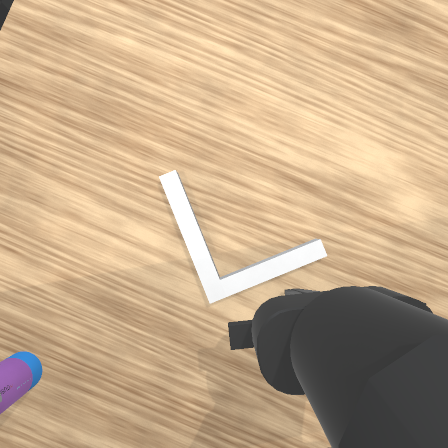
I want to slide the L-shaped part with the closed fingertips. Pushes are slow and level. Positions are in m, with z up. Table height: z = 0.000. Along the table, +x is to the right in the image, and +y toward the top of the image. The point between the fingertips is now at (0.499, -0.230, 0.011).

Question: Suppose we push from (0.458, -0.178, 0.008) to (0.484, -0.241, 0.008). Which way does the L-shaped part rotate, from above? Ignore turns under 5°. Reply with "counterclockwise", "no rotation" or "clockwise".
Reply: clockwise
